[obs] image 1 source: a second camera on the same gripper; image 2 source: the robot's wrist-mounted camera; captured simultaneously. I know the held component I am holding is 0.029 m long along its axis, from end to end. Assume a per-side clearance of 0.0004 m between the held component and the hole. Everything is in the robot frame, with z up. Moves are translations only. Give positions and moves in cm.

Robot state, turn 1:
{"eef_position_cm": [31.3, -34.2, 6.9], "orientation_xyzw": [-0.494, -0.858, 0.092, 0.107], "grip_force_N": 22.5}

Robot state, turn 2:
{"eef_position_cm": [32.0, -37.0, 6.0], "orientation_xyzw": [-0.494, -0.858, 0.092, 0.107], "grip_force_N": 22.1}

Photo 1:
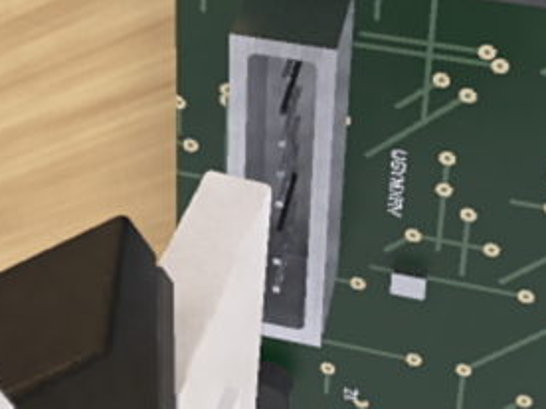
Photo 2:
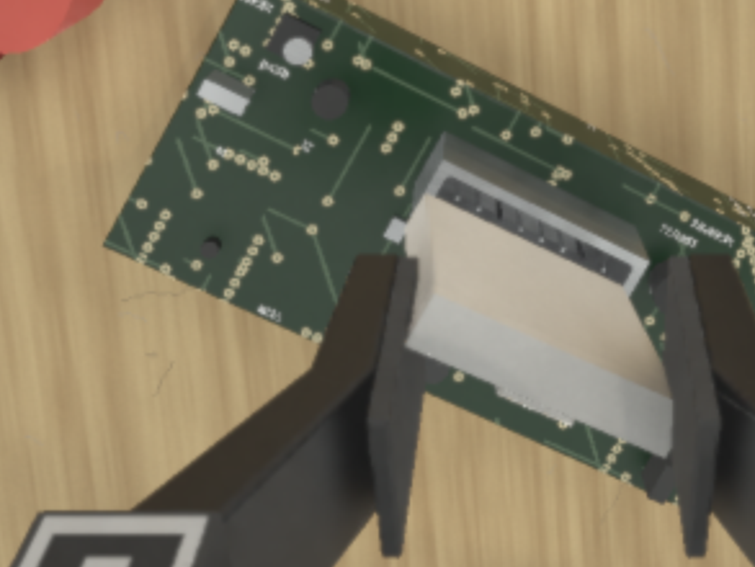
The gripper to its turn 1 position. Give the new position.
[31.3, -34.2, 6.9]
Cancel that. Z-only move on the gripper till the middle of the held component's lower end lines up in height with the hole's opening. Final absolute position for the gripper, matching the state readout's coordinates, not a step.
[32.0, -37.0, 4.6]
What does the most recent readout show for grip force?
22.1 N
